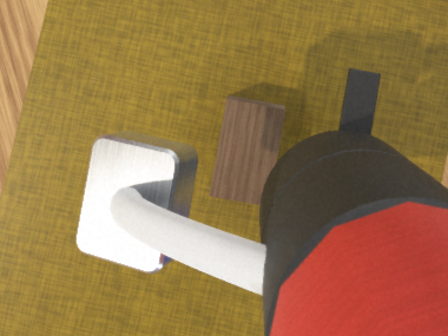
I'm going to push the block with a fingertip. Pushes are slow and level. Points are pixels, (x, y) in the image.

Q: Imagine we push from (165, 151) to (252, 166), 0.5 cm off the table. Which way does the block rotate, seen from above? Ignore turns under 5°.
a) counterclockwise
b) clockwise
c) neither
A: a
